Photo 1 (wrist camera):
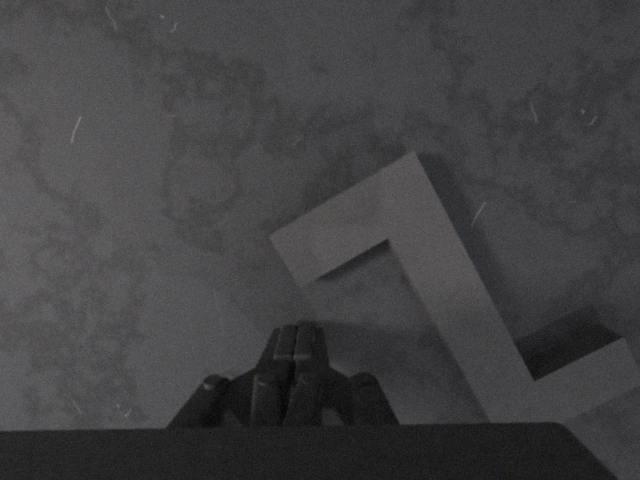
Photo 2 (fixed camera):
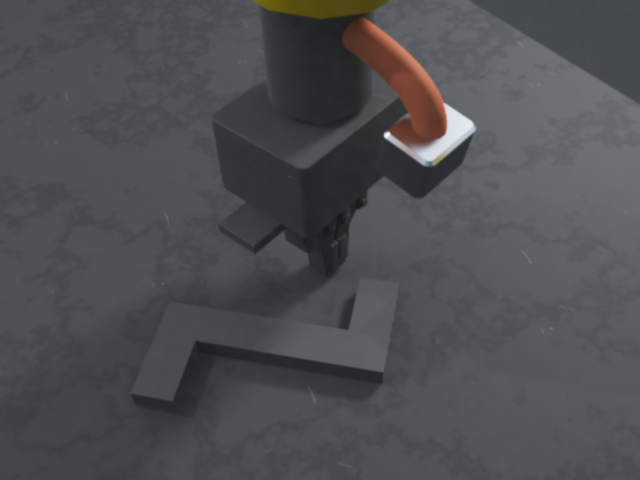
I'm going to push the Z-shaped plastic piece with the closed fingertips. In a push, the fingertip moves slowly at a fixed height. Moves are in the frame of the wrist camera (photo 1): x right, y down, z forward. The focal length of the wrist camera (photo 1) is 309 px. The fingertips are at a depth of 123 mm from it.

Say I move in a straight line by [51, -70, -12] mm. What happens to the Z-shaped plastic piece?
It slides, and turns clockwise by about 30° (seen from above).

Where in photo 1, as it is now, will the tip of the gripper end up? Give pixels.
[438, 160]

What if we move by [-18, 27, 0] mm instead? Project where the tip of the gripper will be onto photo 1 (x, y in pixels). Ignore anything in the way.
[253, 411]
